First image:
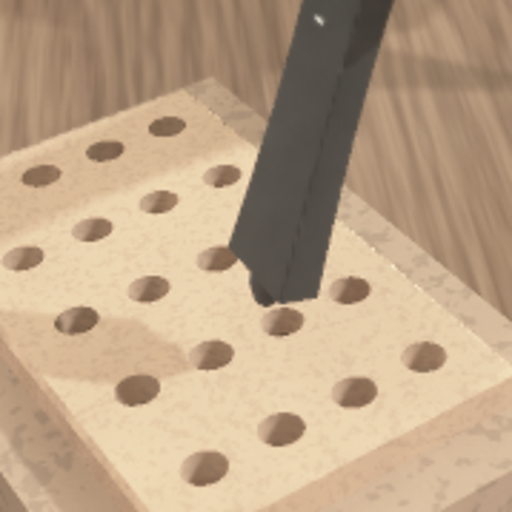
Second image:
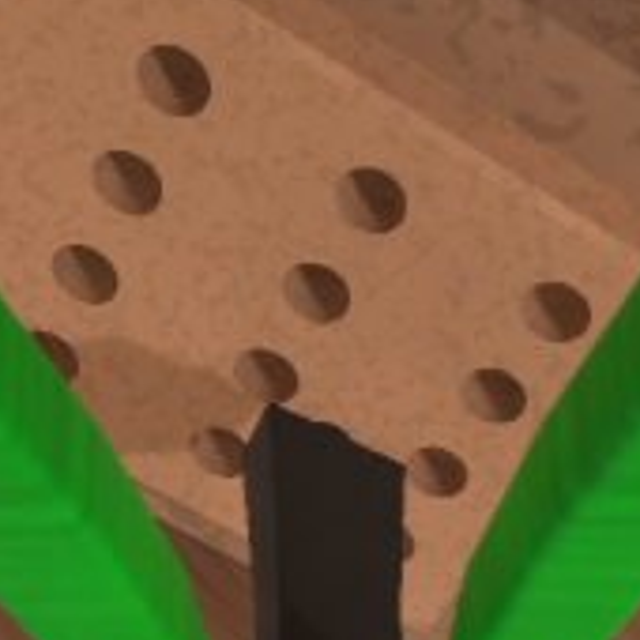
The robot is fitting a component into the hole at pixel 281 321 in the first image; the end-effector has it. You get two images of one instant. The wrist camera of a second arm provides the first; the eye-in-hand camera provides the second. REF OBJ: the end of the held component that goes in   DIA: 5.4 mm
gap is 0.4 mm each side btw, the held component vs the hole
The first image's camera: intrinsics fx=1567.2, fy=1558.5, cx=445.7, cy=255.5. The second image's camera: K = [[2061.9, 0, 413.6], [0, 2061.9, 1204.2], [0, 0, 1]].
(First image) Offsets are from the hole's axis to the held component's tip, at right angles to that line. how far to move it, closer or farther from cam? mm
farther, 6.8 mm

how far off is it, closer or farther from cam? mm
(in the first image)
closer, 6.8 mm

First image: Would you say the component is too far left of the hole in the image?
Yes

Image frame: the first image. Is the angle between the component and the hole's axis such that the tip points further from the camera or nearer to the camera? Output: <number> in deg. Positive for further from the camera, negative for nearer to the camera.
-2

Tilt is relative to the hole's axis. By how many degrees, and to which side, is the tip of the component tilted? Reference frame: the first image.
19° to the left

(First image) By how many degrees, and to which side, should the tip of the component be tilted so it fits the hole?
19° to the right
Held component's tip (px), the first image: (264,300)
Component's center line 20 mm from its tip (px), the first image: (300,171)
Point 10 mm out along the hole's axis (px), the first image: (274,264)
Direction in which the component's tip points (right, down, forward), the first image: [-0.28, 0.81, 0.51]
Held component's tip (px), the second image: (322,434)
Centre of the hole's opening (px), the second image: (316,293)
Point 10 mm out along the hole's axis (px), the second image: (289,372)
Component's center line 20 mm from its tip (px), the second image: (326,562)
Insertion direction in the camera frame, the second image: [0.20, -0.87, 0.45]
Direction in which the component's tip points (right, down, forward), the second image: [-0.04, -0.76, 0.65]
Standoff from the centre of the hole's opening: 9.6 mm
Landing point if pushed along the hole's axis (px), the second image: (346,359)
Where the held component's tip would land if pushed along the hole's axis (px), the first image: (272,356)
